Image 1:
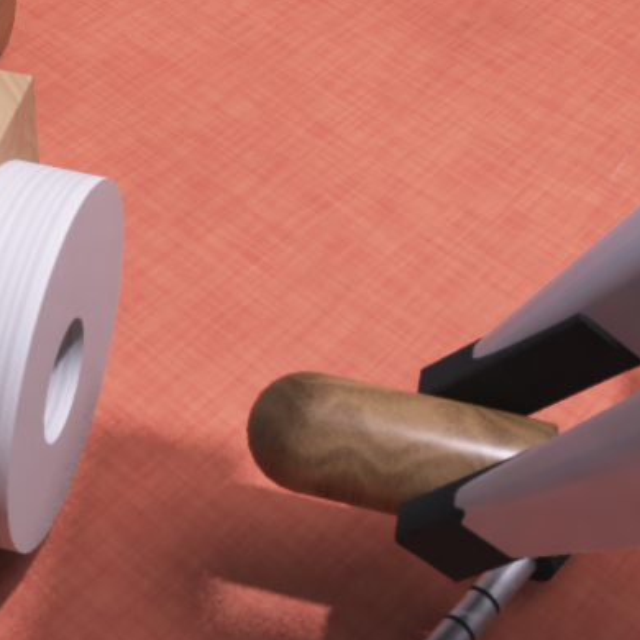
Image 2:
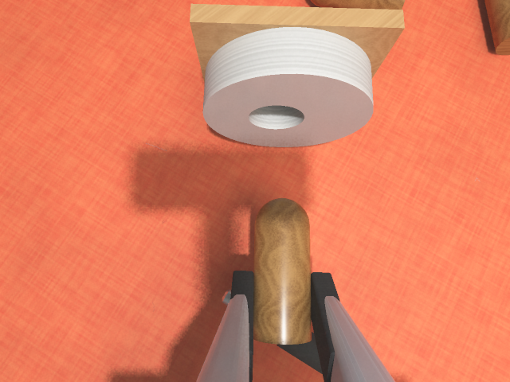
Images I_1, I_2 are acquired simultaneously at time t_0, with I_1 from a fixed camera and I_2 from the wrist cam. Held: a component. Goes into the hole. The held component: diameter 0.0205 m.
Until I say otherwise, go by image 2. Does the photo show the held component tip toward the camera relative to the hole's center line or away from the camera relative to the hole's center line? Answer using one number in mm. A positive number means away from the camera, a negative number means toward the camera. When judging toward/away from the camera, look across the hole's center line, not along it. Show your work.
Image 2: tip at (282, 199), hole at (276, 118)
Image 1: tip at (248, 418), hole at (64, 380)
Let g be the gap along the axis, d the offset away from image 2's camera, and s the offset to the right in image 2
s ≈ 2.5 mm
In image 2 it looks 29.9 mm out along the axis: 0.91 g + 0.41 d = 29.9
In image 1 it looks -0.5 mm across the axis (down is positive): 0.5 d - 0.87 s = -0.5
Solving: g = 31.3 mm, d = 3.4 mm
Answer: 3.4

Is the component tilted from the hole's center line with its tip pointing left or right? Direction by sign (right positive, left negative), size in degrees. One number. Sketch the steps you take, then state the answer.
Tip at (282, 199)
30 mm back along its center line: (281, 280)
If it were straight, that would be at (281, 280)
The difference has a component of 0.0 px left
At about 2.79 px/mm, that's 0.0 / 2.79 = 0.0 mm
Its tail end leans asin(0.0 / 30) = 0° that way
Answer: 0
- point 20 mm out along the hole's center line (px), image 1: (179, 406)
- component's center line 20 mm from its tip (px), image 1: (366, 445)
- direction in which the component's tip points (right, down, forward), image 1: [-0.97, -0.20, 0.13]
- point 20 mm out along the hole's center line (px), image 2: (275, 167)
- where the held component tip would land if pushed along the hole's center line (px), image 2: (282, 121)
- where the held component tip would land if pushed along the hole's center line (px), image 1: (70, 378)

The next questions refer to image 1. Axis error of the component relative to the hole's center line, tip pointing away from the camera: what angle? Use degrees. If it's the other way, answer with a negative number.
0

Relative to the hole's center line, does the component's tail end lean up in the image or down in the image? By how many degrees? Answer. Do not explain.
0°
